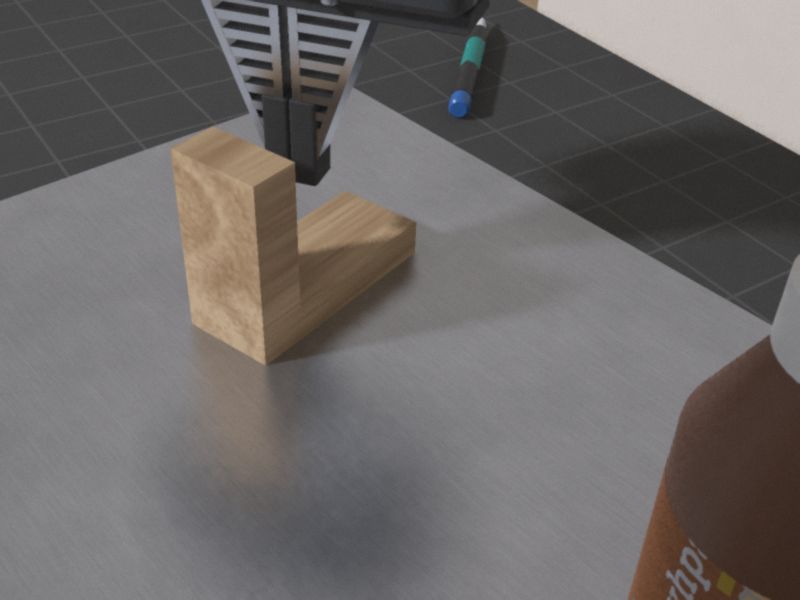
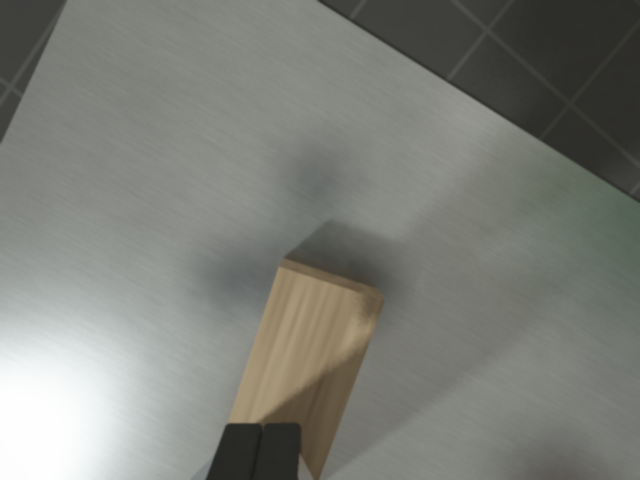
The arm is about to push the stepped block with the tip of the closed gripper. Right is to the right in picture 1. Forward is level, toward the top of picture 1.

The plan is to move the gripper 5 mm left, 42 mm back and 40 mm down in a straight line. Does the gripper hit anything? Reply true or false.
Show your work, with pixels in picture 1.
Path of the gripper's tip: [298, 172] to [275, 348]
Height above the table: 42 mm to 2 mm
After 22 mm, a finger hits the stepped block at [217, 129].
Answer: true
